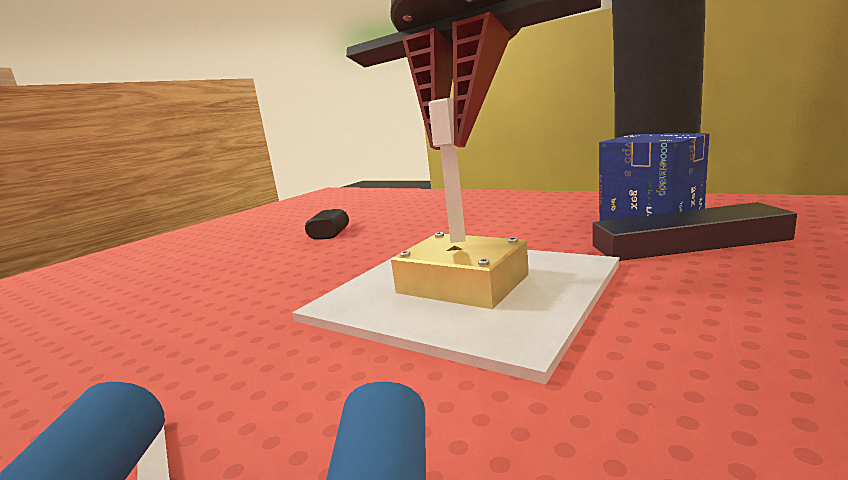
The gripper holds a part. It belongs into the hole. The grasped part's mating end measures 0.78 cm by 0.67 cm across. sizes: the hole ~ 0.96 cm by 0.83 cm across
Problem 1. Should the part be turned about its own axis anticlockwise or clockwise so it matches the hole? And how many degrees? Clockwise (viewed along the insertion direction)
Hard to tell from this view: somewhere between 27° clockwise and 4° anticlockwise. A closer look or another angle would help.

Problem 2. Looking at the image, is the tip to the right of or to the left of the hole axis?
Right

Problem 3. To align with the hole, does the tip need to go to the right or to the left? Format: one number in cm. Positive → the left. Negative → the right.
0.22
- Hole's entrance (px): [454, 248]
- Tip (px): [458, 241]
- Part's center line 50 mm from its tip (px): [447, 141]
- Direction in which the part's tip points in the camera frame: [0.12, 0.97, 0.22]
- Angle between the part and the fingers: 19°
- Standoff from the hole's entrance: 0.37 cm
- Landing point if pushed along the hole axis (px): [458, 248]
